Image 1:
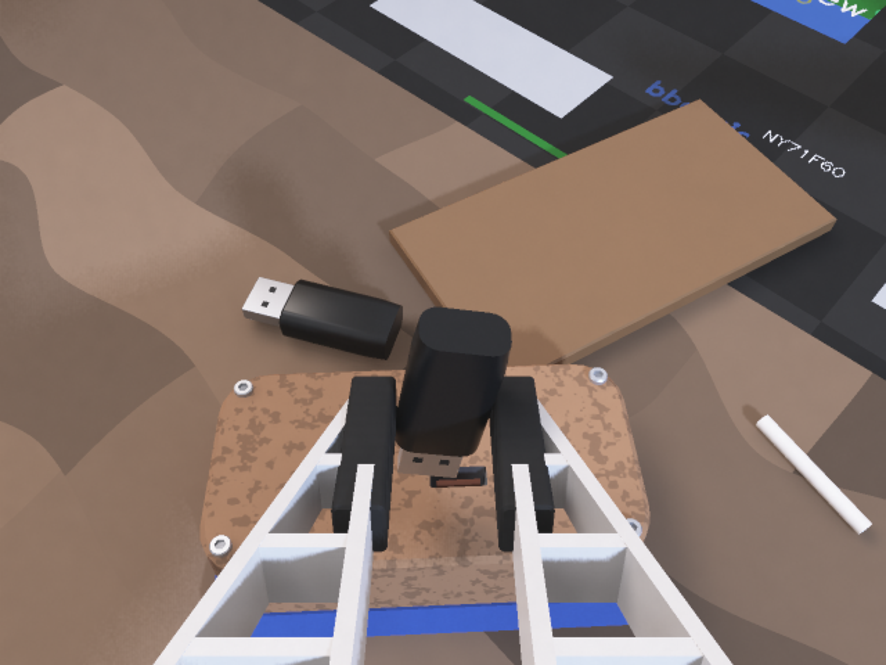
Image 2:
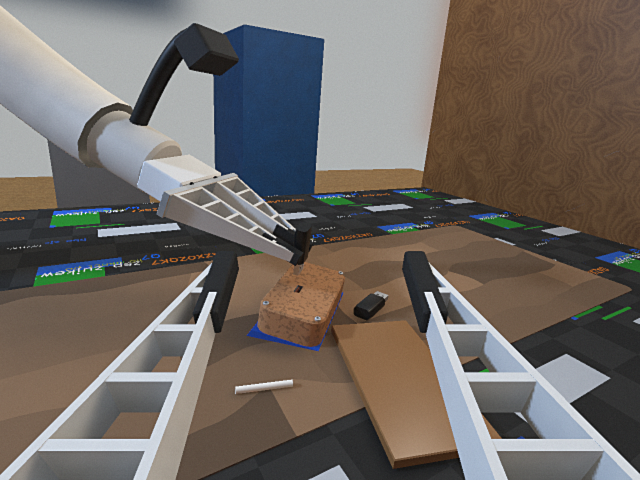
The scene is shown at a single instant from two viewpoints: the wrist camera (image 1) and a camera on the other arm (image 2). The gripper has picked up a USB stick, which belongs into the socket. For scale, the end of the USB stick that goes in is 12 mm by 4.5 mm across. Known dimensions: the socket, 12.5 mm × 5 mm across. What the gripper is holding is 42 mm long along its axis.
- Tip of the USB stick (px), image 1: [426, 466]
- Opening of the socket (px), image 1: [458, 476]
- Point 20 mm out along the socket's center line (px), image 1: [459, 424]
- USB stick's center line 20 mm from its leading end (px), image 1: [443, 409]
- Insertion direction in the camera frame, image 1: [0.00, 0.65, 0.76]
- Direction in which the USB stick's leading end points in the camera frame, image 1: [-0.16, 0.65, 0.74]
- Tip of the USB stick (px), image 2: [298, 271]
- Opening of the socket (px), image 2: [298, 289]
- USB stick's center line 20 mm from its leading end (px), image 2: [300, 251]
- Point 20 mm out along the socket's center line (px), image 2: [302, 267]
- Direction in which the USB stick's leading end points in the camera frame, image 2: [-0.13, 0.87, 0.48]
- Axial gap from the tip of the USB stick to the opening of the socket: 11.8 mm
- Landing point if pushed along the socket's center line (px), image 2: [296, 284]
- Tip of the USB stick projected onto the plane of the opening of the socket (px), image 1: [427, 495]

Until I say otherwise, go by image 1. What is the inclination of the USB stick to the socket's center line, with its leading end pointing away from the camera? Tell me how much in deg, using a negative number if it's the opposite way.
0

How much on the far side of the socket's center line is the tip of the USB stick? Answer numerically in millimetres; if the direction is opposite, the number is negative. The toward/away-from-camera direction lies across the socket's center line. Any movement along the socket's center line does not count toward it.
-4.6

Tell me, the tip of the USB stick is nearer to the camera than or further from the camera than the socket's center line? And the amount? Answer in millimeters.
Nearer, 4.6 mm

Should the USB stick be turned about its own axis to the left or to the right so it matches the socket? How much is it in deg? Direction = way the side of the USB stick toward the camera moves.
Right, 3 degrees

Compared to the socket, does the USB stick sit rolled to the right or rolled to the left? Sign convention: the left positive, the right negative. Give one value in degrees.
3

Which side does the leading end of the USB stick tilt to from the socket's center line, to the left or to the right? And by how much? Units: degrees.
Left, 9 degrees
